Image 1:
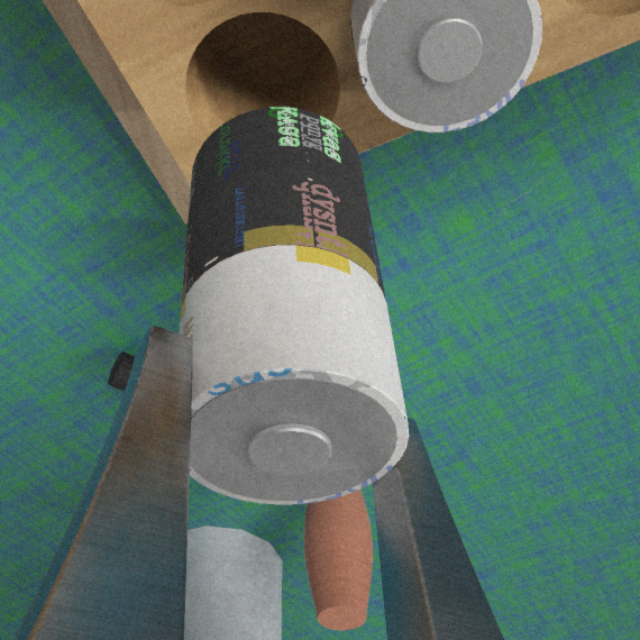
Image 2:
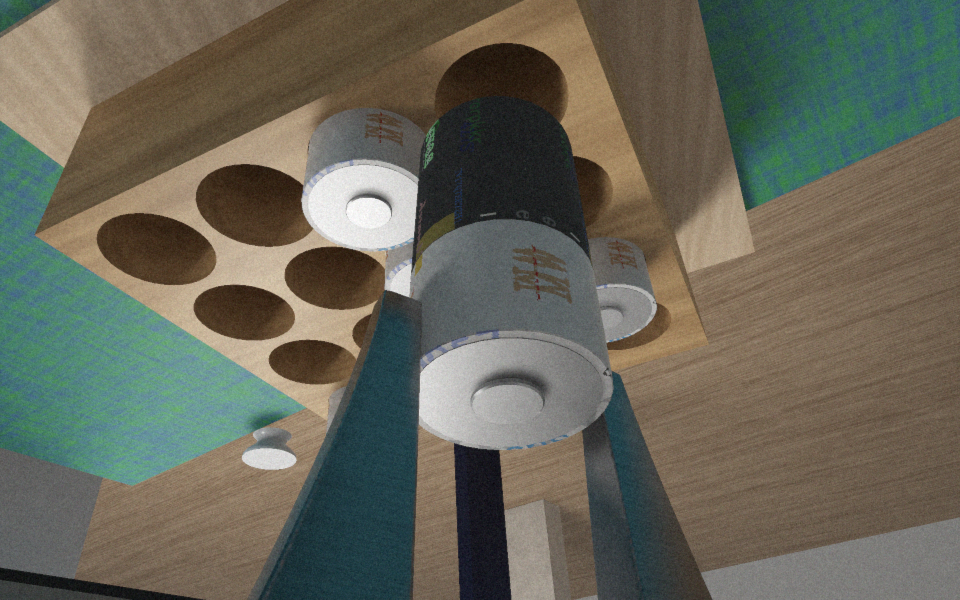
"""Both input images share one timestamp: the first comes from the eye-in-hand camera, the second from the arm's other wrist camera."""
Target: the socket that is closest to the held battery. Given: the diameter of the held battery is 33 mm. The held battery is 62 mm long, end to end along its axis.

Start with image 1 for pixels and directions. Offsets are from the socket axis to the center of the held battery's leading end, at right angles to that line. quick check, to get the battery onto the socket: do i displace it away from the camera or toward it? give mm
toward the camera, 6 mm

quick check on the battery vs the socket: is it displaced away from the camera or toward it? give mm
away from the camera, 6 mm

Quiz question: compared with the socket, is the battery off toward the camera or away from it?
Away from it

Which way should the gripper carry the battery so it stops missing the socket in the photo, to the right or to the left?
It should carry it to the left.

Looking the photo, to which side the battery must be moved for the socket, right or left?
Left

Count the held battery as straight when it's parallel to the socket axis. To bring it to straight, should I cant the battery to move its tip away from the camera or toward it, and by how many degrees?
Tip away from the camera, 6°

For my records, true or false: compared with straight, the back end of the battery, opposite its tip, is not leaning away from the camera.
False

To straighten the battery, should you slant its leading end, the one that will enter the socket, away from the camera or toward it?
away

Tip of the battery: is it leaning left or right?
Left.

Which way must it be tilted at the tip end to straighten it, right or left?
right
